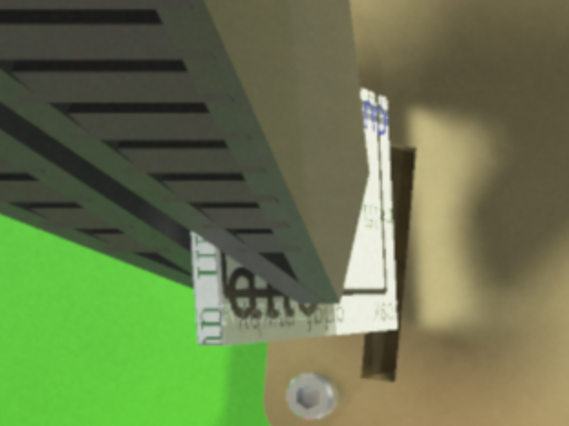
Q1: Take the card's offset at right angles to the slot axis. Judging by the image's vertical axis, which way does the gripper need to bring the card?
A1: Down

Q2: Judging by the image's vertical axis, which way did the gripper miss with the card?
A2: Up

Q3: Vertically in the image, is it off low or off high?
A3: High

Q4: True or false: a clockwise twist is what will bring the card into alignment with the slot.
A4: True

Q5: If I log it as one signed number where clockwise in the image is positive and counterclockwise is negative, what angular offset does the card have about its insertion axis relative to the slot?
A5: -8°
